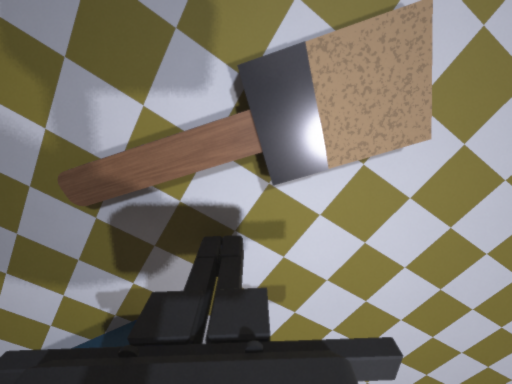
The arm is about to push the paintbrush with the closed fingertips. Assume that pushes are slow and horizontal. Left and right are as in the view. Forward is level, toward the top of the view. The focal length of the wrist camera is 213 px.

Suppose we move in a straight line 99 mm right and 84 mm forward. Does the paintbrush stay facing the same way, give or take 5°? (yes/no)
no
